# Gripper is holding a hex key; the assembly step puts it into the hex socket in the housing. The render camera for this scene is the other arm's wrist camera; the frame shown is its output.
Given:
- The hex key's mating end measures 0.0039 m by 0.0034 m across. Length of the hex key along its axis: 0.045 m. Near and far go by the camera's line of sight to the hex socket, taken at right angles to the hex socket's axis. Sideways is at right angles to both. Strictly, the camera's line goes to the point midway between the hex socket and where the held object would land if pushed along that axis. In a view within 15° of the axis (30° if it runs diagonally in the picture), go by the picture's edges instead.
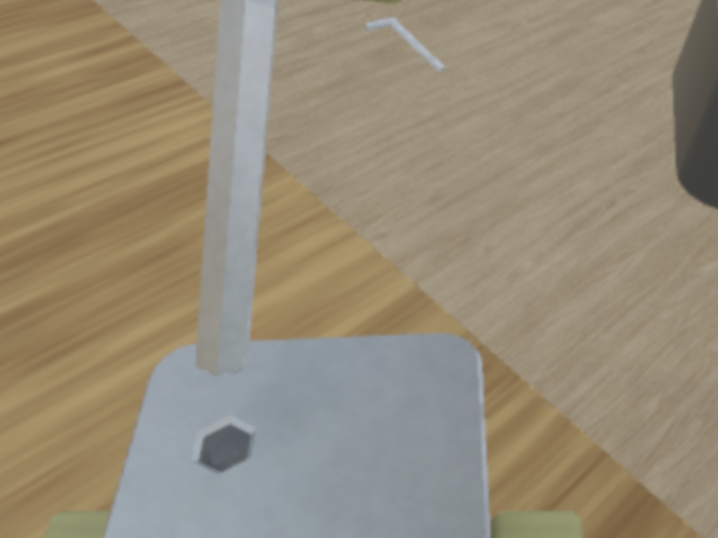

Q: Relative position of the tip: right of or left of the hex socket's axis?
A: right
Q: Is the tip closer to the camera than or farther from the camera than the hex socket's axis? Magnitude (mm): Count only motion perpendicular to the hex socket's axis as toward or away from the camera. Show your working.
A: Tip at (221, 363), hex socket at (224, 444)
Gap along the axis ≈ 12.2 mm
Pushed straight in, it lands at (248, 462)
Its miss has a component of 25.8 px closer to the camera
Scale that way ≈ 10.38 px/mm
Offset = 25.8 / 10.38 = 2.5 mm
So: 2.5 mm closer
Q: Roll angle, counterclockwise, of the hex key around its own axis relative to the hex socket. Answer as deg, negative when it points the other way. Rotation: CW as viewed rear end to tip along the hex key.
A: 1
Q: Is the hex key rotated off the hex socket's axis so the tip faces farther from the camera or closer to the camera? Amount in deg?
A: 15 deg closer
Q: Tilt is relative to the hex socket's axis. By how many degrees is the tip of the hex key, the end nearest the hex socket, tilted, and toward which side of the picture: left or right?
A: 17° to the left
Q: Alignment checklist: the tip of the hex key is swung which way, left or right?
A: left
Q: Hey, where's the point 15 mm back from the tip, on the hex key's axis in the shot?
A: (237, 168)
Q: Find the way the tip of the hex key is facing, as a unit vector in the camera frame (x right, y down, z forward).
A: [-0.15, 0.95, 0.27]
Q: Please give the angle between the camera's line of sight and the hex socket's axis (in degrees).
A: 37
